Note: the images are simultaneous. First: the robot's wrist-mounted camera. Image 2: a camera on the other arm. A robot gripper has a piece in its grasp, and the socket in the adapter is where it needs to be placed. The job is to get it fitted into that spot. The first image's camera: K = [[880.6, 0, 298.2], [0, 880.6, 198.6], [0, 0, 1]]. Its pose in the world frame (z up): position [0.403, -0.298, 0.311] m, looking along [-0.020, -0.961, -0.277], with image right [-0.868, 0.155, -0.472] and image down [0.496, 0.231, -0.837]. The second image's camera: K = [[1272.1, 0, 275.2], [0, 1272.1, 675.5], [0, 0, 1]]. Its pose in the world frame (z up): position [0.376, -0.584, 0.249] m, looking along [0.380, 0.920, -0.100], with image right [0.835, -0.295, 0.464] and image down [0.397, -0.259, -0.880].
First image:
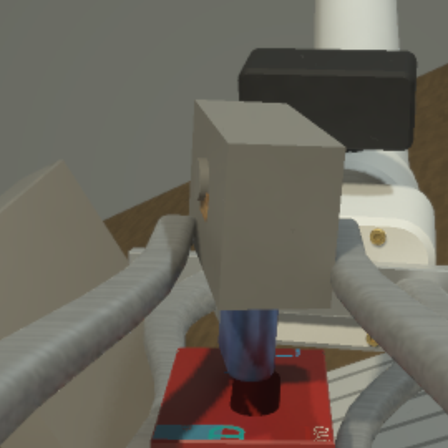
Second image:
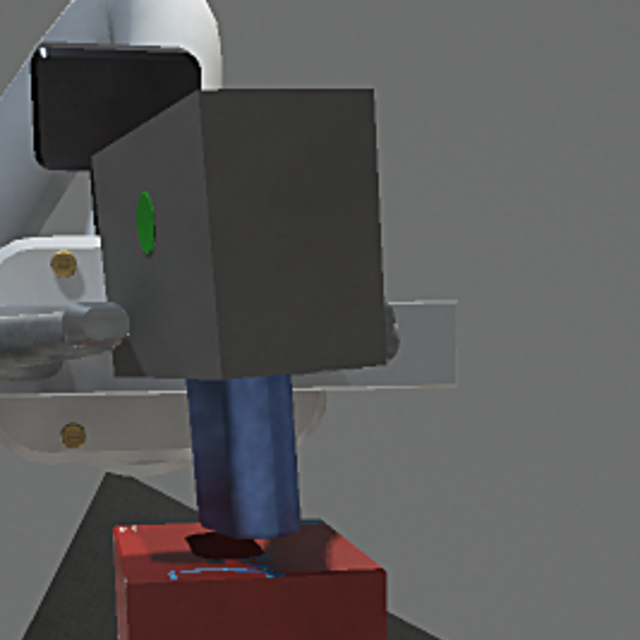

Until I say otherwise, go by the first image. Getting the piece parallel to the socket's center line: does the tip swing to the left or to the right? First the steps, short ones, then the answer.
Tip at (244, 358)
30 mm back along its center line: (256, 197)
If it were straight, that would be at (246, 195)
The difference has a component of 10.1 px to the right
At about 5.86 px/mm, that's 10.1 / 5.86 = 1.7 mm
Its back end leans asin(1.7 / 30) = 3° that way, so its tip points to the left
Answer: Right

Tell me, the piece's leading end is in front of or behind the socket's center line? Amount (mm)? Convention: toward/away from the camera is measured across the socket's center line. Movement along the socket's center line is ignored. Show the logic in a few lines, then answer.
The first image: tip at (244, 358), socket at (255, 390)
The second image: tip at (248, 528), socket at (223, 544)
Let g be the gap along the axis, d the offset away from the first image's camera, and s the offset to the right in the first image
s ≈ -2.0 mm
In the first image it looks 5.5 mm out along the axis: 0.9 g + 0.43 d = 5.5
In the second image it looks 1.8 mm out along the axis: 0.98 g - 0.17 d - 0.03 s = 1.8
Solving: g = 2.9 mm, d = 6.7 mm
Answer: 6.7 mm behind

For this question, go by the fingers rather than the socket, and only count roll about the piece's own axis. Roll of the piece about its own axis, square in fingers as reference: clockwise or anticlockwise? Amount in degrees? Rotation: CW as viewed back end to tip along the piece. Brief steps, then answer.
Across its tip, its midline runs from (223, 359) to (266, 358)
Square in the fingers, that would run from (223, 357) to (266, 360)
So it's rolled about 12° anticlockwise
Answer: 12° anticlockwise

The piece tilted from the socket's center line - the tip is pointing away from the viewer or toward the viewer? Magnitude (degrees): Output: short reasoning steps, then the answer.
If it were straight, the piece would be seen about 66° from end-on
It's seen about 65° from end-on
Its back end leans 66 - 65 = 1° toward the viewer, so its tip points away from the viewer
Answer: 1° away

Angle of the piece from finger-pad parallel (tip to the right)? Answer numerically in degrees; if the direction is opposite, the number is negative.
-3

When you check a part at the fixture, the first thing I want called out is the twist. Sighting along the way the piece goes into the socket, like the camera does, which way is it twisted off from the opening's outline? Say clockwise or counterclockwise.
counterclockwise
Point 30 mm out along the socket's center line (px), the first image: (257, 222)
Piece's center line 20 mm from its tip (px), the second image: (234, 350)
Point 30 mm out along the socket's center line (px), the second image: (217, 285)
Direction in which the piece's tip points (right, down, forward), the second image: [0.07, 0.96, 0.26]
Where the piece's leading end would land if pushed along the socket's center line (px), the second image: (249, 553)
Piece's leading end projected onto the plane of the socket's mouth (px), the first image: (244, 374)
